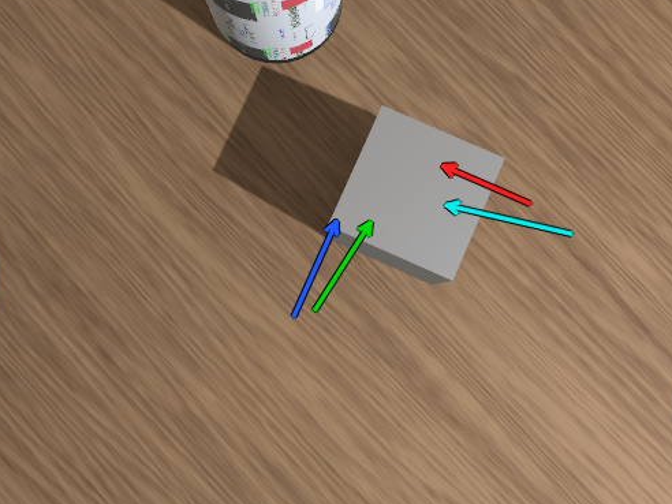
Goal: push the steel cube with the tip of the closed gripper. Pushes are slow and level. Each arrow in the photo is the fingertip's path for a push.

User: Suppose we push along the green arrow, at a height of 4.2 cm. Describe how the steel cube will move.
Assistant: It slides, and turns clockwise by about 20° (seen from above).
